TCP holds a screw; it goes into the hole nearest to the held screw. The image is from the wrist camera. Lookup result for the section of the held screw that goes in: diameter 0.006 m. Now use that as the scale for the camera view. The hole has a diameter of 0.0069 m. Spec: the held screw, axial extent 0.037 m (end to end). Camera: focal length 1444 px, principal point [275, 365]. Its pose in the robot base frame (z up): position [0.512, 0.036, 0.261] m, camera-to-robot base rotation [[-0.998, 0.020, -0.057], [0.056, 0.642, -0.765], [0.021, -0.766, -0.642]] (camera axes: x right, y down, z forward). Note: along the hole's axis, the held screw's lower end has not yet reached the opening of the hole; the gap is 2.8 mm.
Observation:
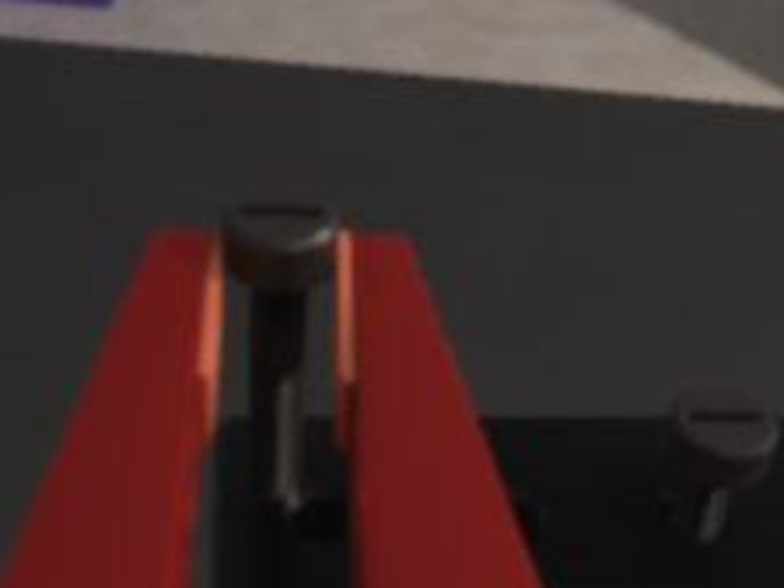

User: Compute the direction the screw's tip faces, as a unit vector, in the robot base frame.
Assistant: [0.00, 0.00, -1.00]
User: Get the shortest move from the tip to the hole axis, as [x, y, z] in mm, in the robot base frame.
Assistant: [-5.3, 2.1, 0.0]
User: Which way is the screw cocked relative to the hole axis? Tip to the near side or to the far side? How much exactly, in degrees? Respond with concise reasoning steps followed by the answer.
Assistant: Tip at [273, 485]
30 mm back along its center line: [279, 269]
If it were straight, that would be at [279, 269]
The difference has a component of 0.0 px to the far side
At about 5.97 px/mm, that's 0.0 / 5.97 = 0.0 mm
Its upper end leans asin(0.0 / 30) = 0° that way
Answer: 0°
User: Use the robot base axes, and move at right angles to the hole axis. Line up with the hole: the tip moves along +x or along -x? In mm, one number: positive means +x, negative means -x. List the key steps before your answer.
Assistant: Move right ≈ 5.5 mm, along [-1.00, 0.10, 0.00]
Move to the far side ≈ -1.6 mm, along [-0.10, -1.00, 0.00]
x: 5.5 × -1.0 + -1.6 × -0.1 = -5.3 mm
Answer: -5.3
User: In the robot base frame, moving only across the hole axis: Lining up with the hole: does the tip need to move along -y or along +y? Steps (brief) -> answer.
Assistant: Move right ≈ 5.5 mm, along [-1.00, 0.10, 0.00]
Move to the far side ≈ -1.6 mm, along [-0.10, -1.00, 0.00]
y: 5.5 × 0.1 + -1.6 × -1.0 = 2.2 mm
Answer: +y
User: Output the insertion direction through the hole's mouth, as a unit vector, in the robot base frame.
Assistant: [0.00, 0.00, -1.00]
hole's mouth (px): [320, 514]
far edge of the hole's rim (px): [321, 493]
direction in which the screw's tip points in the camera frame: [-0.02, 0.77, 0.64]
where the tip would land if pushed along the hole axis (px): [272, 502]
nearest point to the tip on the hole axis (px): [321, 497]
